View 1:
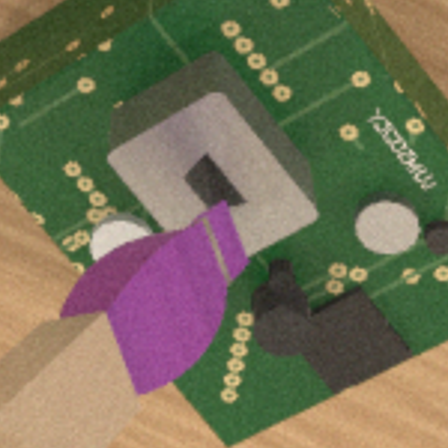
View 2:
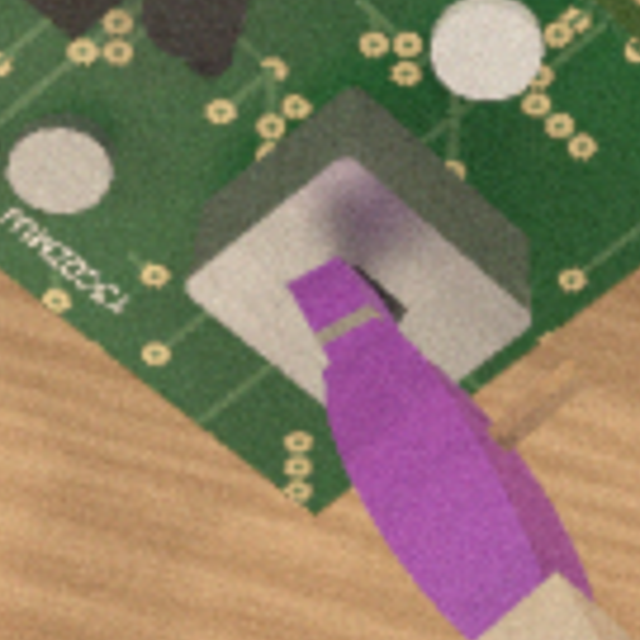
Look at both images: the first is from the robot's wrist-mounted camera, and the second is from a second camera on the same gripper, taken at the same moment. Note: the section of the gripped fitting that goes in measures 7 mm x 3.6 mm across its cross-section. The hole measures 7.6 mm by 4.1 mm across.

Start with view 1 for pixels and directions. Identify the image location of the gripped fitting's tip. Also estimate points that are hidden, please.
[222, 232]
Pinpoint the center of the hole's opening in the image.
[211, 186]
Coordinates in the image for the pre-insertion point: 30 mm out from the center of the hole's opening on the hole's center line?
[221, 383]
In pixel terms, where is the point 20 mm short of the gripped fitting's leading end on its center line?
[143, 311]
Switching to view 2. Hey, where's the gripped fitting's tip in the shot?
[334, 289]
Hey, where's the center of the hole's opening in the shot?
[360, 303]
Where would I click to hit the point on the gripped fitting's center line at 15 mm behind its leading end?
[426, 446]
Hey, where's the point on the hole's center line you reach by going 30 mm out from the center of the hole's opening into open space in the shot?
[332, 636]
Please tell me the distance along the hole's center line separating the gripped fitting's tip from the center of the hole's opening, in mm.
3.0
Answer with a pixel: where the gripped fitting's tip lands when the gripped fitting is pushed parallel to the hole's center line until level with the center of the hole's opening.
[337, 261]
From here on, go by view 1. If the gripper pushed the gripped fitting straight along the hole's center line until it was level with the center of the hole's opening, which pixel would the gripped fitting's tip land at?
[221, 215]
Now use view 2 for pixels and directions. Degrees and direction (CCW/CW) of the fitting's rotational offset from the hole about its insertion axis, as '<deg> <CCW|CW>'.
10 CW
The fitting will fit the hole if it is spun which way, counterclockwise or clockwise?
counterclockwise
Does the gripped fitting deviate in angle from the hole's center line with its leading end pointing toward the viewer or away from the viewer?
toward
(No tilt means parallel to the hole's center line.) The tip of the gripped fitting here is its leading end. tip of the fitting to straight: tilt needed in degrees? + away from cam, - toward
+5°
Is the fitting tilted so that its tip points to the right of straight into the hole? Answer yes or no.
no
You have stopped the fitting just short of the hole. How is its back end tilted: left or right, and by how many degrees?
Right, 26°
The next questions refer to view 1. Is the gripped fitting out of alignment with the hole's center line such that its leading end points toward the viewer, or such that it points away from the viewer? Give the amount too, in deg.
12° away
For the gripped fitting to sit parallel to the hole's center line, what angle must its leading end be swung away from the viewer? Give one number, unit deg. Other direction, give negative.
-12
